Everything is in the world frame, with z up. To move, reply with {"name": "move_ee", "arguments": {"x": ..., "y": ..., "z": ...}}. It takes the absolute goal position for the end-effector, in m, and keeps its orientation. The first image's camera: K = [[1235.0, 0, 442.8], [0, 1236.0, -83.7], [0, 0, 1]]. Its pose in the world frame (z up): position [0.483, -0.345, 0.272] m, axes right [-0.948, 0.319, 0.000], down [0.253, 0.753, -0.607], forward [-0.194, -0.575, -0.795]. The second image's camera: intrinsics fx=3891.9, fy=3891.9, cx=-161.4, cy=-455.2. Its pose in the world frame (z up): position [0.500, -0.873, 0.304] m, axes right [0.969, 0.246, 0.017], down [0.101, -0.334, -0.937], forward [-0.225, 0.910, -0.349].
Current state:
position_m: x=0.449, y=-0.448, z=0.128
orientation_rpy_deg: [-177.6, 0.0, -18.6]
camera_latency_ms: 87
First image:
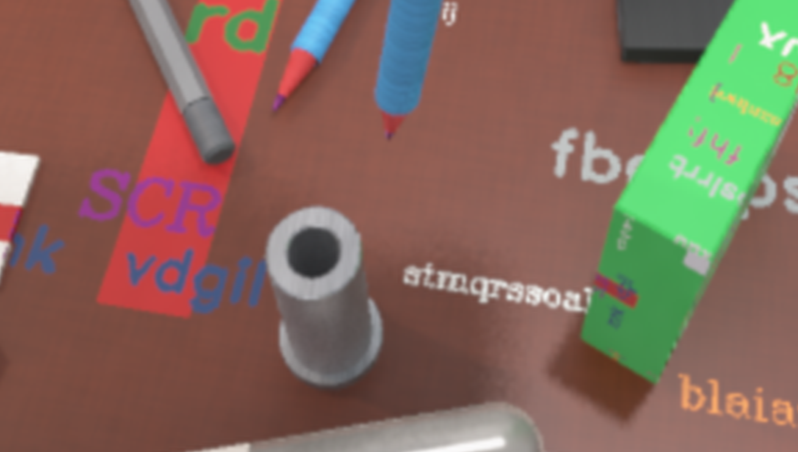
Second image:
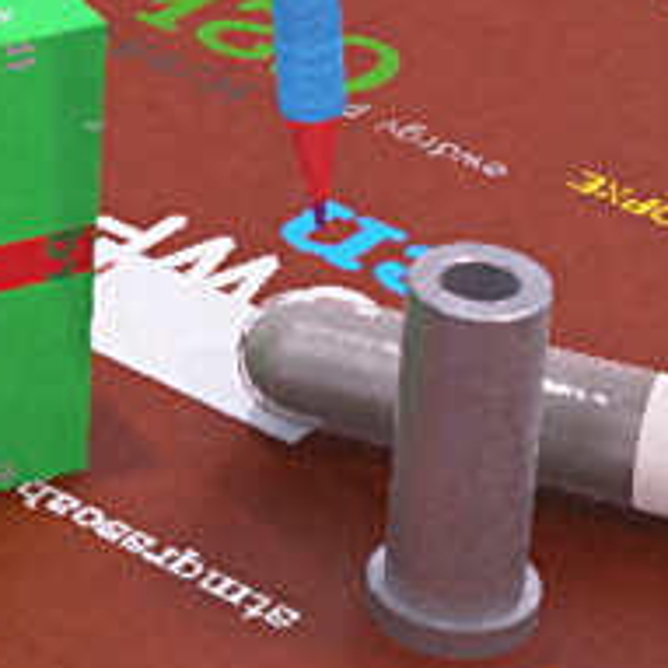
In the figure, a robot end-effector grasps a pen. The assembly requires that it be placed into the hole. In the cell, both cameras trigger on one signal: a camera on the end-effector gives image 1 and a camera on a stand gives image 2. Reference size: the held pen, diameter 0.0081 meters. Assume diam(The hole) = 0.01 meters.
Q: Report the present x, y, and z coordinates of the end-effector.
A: x=0.449, y=-0.448, z=0.128
